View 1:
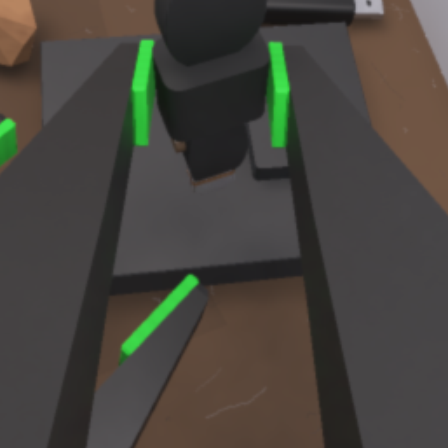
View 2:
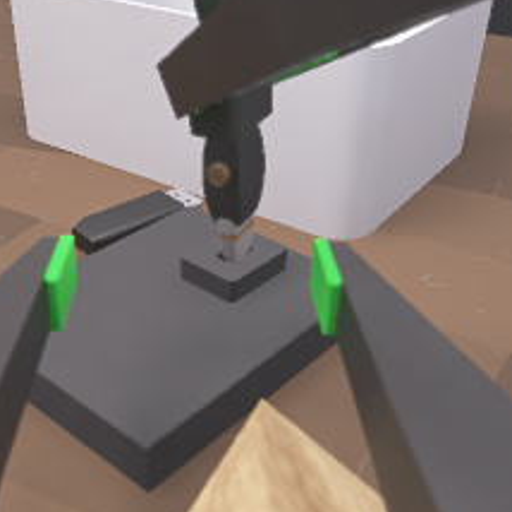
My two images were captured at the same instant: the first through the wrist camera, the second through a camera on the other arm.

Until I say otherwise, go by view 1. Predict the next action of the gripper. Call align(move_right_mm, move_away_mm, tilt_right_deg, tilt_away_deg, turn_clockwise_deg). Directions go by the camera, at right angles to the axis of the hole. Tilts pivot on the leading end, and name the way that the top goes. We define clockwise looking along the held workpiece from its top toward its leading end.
align(16.7, 30.1, 4, -1, 13)
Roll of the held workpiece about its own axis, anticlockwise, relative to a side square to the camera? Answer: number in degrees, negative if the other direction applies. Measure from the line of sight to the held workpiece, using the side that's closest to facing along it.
+19.9
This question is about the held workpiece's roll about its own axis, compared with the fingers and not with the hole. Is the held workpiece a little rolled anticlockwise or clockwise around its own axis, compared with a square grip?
anticlockwise
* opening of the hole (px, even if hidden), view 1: (298, 130)
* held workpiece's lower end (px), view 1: (211, 186)
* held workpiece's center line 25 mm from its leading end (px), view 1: (211, 125)
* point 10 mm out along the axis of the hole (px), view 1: (304, 109)
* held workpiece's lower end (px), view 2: (237, 256)
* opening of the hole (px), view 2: (234, 251)
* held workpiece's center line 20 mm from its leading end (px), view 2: (234, 176)
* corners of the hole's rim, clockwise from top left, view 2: (214, 255), (239, 241), (254, 248), (229, 262)
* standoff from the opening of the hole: 19.4 mm
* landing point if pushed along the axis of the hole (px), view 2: (234, 326)
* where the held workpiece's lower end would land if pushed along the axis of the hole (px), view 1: (206, 222)
